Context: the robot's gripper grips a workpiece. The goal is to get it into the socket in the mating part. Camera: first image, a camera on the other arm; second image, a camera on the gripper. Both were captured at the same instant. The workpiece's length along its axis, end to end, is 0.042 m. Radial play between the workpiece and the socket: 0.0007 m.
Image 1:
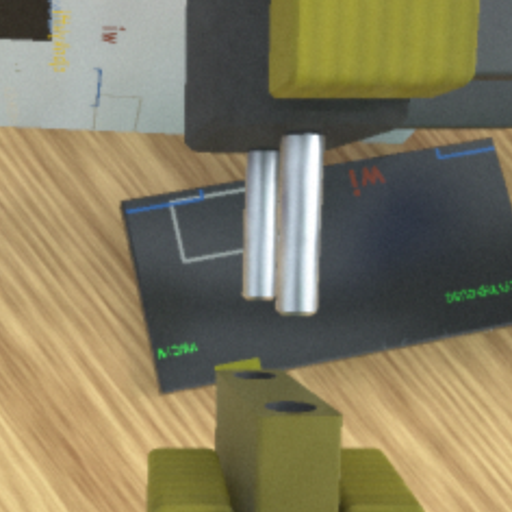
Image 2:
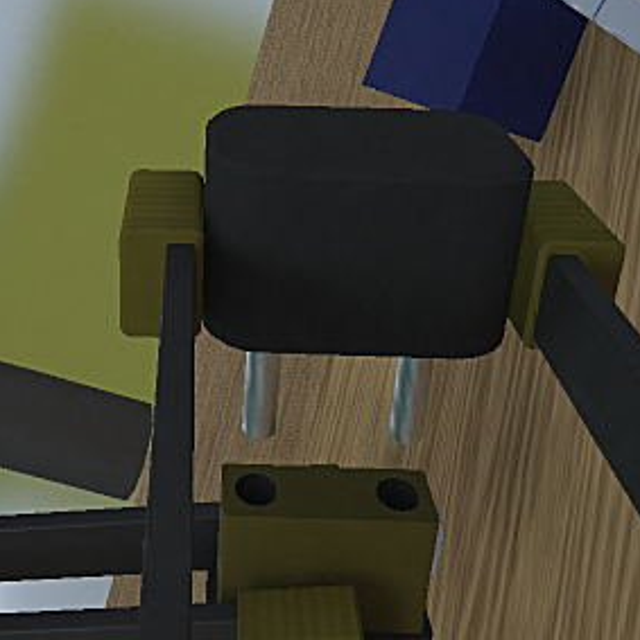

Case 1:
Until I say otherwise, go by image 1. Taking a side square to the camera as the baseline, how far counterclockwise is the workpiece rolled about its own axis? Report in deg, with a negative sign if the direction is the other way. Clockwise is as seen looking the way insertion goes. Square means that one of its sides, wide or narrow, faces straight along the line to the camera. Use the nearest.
13
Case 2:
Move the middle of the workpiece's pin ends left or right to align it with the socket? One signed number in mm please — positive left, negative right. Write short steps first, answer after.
Leading end at [275, 305], socket at [271, 389]
Gap along the axis ≈ 10.2 mm
Pushed straight in, it lands at [273, 389]
Its miss has a component of 2.4 px right
Scale that way ≈ 8.39 px/mm
Offset = 2.4 / 8.39 = 0.3 mm
=> 0.3
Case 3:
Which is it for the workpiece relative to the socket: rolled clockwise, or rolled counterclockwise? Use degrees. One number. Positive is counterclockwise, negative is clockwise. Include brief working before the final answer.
Across its leading end, its midline runs from [258, 305] to [293, 305]
Matched to the socket, that would run from [258, 305] to [293, 305]
So it's rolled about 0°
=> 0
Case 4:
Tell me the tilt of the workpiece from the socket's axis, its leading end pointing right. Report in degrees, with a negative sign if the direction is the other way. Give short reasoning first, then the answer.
Leading end at [275, 305]
20 mm back along its center line: [281, 131]
If it were straight, that would be at [280, 131]
The difference has a component of 1.1 px right
At about 8.87 px/mm, that's 1.1 / 8.87 = 0.1 mm
Its back end leans asin(0.1 / 20) = 0° that way
=> 0
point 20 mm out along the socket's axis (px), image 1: [275, 221]
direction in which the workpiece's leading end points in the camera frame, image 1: [0.00, 0.99, 0.17]
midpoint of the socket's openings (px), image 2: [326, 491]
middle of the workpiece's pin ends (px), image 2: [332, 432]
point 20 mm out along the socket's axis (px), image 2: [339, 369]
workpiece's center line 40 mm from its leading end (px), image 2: [361, 153]
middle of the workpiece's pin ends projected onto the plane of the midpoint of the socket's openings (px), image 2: [326, 493]
